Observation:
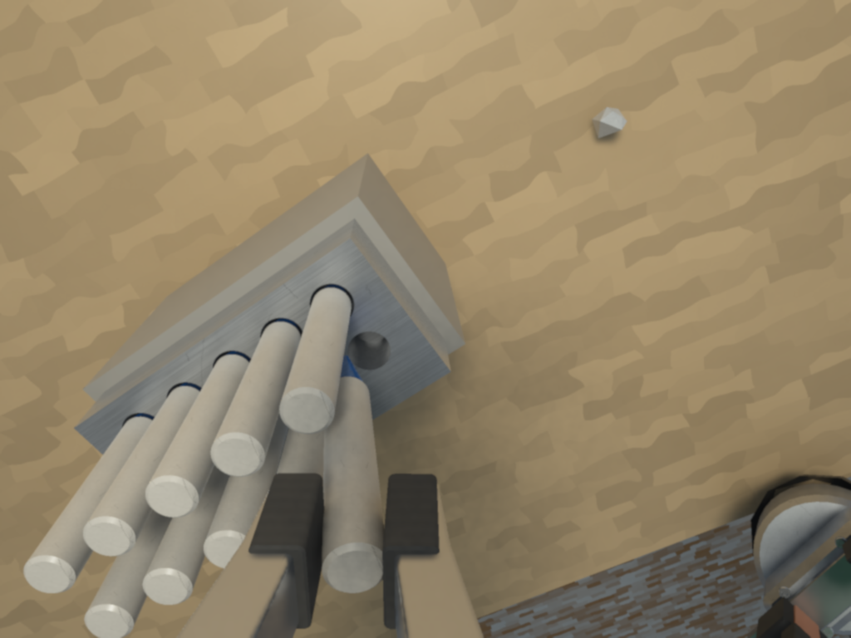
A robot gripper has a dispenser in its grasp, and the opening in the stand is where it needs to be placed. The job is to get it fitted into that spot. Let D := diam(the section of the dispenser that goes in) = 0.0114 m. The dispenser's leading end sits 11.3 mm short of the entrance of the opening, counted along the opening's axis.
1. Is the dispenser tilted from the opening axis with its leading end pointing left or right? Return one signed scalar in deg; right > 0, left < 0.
-5
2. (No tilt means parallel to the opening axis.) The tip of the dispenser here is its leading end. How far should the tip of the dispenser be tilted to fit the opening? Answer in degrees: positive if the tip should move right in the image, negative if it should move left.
+5°
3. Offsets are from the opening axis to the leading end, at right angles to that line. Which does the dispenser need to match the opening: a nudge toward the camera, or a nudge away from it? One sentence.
It needs a nudge away from the camera.
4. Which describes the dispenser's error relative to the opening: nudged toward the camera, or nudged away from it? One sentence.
It's nudged toward the camera.
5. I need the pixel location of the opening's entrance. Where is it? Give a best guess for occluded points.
(369, 350)
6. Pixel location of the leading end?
(345, 358)
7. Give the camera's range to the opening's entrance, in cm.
21.0 cm
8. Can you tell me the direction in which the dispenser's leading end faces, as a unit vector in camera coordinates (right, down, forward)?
[-0.14, -0.40, 0.91]
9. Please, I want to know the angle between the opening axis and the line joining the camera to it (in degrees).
26
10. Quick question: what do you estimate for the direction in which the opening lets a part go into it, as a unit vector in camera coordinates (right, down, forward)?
[-0.05, -0.39, 0.92]
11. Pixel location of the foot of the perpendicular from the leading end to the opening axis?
(368, 366)
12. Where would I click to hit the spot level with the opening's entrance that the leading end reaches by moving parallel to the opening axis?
(347, 343)
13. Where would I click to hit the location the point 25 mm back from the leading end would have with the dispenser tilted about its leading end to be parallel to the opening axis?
(339, 399)
